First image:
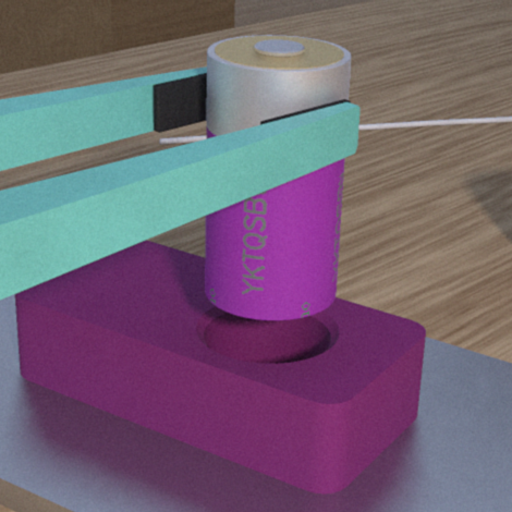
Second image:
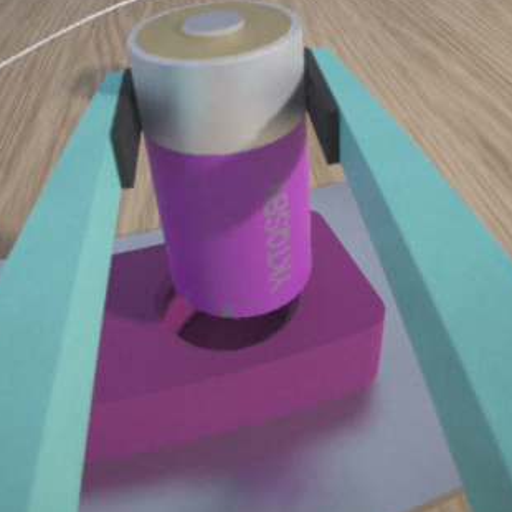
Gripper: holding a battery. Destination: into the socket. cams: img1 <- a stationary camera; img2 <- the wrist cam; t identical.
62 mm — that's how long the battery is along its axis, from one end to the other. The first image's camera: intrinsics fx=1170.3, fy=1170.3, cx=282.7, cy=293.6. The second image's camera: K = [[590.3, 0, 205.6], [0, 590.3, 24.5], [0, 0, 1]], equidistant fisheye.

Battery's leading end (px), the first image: (270, 291)
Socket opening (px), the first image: (267, 328)
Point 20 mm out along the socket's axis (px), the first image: (270, 258)
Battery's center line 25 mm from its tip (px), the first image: (273, 198)
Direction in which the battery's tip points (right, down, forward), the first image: [-0.04, 0.90, 0.43]
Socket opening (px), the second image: (226, 295)
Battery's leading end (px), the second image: (241, 267)
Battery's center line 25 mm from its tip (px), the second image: (231, 184)
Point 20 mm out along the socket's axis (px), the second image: (218, 238)
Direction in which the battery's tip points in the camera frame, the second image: [0.11, 0.93, 0.34]
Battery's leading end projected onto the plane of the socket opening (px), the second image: (245, 305)
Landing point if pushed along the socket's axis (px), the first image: (268, 339)
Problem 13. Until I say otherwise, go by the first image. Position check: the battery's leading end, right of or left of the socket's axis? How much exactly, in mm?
0 mm
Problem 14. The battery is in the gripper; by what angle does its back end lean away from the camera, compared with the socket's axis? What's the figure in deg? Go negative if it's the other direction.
0
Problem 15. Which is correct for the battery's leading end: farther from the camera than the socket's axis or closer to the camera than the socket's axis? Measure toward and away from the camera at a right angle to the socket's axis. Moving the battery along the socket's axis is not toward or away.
Closer
